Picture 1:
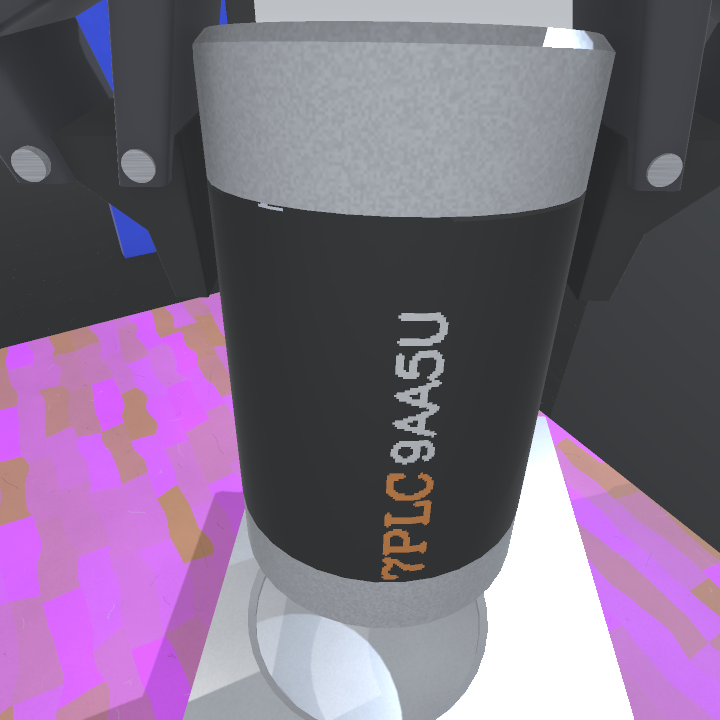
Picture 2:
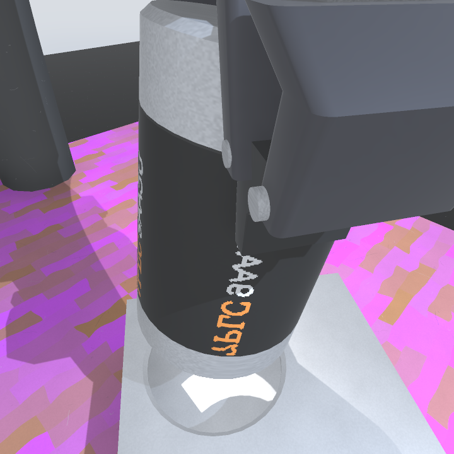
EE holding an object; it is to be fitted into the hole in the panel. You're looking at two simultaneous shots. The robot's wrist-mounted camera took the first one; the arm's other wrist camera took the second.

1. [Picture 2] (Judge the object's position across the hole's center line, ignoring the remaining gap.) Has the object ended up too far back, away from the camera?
No
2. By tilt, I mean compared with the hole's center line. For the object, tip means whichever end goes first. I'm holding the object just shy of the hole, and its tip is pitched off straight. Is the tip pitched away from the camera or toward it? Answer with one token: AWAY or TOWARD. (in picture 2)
TOWARD
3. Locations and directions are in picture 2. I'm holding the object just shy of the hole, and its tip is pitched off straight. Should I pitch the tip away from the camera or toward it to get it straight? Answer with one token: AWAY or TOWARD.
AWAY
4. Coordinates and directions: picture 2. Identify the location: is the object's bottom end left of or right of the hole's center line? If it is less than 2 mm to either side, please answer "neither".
neither
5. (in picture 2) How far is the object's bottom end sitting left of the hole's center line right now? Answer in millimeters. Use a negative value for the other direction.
-0.5
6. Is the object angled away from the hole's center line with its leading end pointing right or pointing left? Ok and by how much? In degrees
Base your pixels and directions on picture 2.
Left, 8 deg
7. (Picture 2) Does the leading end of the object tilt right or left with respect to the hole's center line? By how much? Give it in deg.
Left, 8 deg
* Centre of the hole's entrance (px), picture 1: [368, 600]
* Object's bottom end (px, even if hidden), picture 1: [377, 516]
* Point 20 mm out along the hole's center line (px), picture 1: [370, 561]
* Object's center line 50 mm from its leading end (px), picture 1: [386, 332]
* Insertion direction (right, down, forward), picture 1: [-0.02, 0.79, 0.61]
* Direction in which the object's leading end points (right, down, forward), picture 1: [-0.02, 0.88, 0.48]
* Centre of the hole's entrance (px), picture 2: [214, 357]
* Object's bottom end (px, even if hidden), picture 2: [216, 308]
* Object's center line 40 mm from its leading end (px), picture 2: [233, 231]
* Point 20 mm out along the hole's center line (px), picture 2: [214, 333]
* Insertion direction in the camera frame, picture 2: [-0.02, 0.78, 0.63]
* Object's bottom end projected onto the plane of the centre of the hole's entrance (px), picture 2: [216, 359]
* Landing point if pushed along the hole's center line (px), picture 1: [372, 599]
